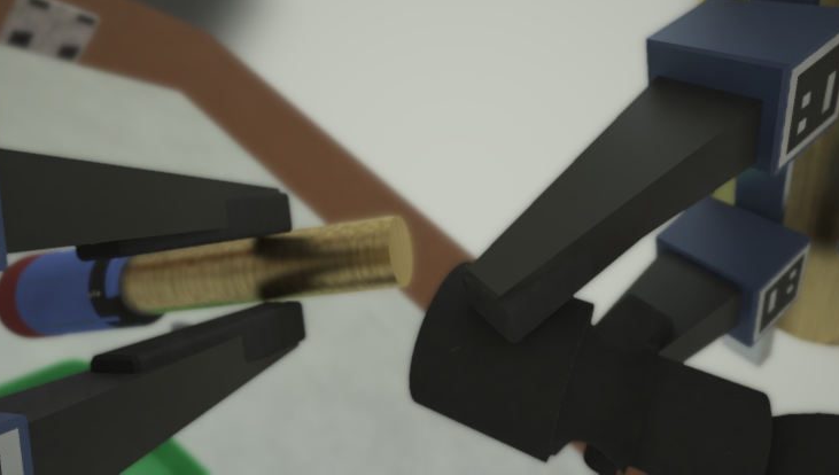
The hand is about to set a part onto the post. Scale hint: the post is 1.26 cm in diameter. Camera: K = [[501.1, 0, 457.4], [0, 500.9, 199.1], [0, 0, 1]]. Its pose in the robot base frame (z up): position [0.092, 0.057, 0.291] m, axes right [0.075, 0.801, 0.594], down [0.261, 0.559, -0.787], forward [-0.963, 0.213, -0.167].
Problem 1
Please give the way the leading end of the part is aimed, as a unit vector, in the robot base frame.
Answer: [-0.47, -0.79, -0.39]
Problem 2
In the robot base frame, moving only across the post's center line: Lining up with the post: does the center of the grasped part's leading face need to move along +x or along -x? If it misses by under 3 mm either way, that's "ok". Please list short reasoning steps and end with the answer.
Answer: Move toward the bottom of the picture ≈ -13.4 mm, along [0.42, 0.60, -0.68]
Move to the far side ≈ 6.3 mm, along [-0.88, 0.46, -0.14]
x: -13.4 × 0.42 + 6.3 × -0.88 = -11.2 mm
Answer: -x
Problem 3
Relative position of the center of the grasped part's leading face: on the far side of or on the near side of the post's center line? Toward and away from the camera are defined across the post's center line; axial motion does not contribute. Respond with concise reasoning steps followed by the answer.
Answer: Leading end at [444, 330], post at [401, 250]
Gap along the axis ≈ 7.9 mm
Pushed straight on, it lands at [396, 334]
Its miss has a component of 12.7 px to the near side
Scale that way ≈ 2.02 px/mm
Offset = 12.7 / 2.02 = 6.3 mm
Answer: Near side
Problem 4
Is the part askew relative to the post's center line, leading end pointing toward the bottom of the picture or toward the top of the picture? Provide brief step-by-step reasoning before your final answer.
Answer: Leading end at [444, 330]
30 mm back along its center line: [646, 409]
If it were straight, that would be at [649, 312]
The difference has a component of 93.4 px toward the bottom of the picture
At about 7.65 px/mm, that's 93.4 / 7.65 = 12.2 mm
Its tail end leans asin(12.2 / 30) = 24° that way, so its leading end points toward the top of the picture
Answer: Up
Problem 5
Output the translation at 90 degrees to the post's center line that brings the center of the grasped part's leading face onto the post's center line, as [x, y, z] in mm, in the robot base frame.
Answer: [-11.2, -5.1, 8.2]
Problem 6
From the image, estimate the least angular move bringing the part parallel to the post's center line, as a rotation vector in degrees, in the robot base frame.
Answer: [18, -15, 8]
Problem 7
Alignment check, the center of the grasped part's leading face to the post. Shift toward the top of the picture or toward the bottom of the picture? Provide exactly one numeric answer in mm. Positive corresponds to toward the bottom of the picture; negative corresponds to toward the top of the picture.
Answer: -13.4
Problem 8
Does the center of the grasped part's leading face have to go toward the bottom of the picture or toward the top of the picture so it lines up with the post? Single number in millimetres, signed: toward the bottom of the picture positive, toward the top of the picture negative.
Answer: -13.4
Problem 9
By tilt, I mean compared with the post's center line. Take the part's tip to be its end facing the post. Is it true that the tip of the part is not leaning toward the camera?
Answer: Yes
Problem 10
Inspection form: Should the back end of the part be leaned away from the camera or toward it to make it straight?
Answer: The back end should be leaned 7° away from the camera.
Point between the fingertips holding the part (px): [510, 376]
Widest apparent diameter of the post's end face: 73 px
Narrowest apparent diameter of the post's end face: 23 px
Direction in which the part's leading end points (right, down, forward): [-0.90, -0.26, 0.35]
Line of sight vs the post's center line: 72°
